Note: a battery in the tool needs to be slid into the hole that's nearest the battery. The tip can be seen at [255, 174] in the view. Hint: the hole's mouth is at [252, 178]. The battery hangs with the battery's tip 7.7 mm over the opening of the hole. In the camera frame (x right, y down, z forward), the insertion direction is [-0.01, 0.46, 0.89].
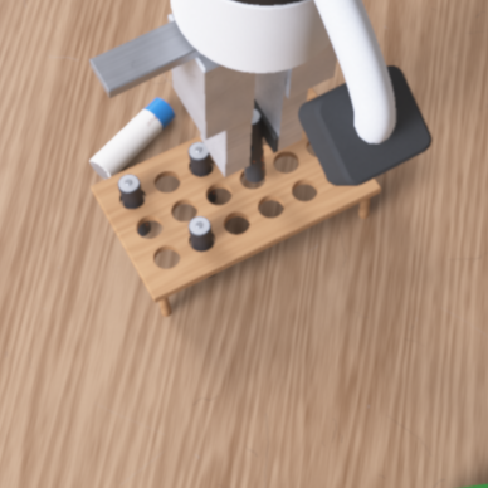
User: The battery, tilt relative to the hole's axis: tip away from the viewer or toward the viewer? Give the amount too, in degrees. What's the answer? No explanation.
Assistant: 5° toward

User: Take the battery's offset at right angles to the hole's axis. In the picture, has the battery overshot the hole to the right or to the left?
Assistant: It has overshot to the right.

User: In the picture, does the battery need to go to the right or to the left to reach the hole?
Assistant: It needs to go to the left.

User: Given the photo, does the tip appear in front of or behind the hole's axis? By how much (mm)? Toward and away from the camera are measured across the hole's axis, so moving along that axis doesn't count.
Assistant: 3 mm in front

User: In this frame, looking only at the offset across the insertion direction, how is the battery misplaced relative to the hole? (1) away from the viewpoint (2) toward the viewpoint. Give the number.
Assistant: 2

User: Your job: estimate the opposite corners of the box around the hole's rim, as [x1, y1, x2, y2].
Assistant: [239, 167, 265, 189]

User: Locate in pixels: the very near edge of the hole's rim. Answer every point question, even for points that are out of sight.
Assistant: [253, 189]

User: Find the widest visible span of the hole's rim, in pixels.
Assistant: 26

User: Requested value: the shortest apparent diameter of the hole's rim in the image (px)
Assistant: 22

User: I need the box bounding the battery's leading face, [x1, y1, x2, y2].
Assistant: [244, 166, 265, 183]

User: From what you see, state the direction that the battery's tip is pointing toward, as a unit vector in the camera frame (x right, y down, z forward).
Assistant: [0.00, 0.54, 0.84]

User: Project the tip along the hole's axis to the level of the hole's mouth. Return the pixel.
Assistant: [256, 183]

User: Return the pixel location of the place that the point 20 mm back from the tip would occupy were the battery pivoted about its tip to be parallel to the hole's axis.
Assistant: [253, 152]
